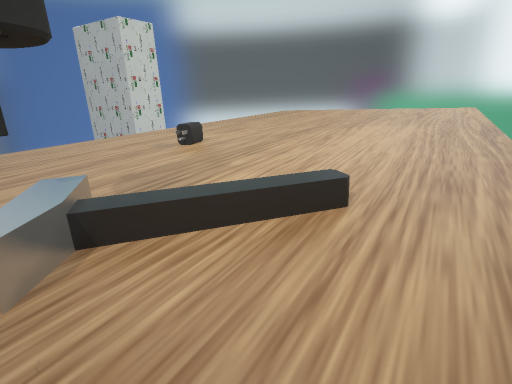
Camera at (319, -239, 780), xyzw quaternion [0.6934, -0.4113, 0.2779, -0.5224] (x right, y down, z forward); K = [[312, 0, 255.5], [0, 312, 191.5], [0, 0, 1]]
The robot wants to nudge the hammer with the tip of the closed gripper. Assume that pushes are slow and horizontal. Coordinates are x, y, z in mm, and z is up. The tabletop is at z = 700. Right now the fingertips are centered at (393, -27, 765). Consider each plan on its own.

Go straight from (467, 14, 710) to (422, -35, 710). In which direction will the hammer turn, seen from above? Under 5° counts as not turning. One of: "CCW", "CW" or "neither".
neither

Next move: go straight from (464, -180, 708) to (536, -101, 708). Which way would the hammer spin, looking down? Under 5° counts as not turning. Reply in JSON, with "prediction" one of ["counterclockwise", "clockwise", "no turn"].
{"prediction": "counterclockwise"}

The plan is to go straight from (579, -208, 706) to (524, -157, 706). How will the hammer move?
It slides along with almost no turn.

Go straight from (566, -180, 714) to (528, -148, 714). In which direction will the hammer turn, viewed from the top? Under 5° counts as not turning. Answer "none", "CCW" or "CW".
none

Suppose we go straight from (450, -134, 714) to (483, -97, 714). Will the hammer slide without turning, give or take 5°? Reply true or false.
false
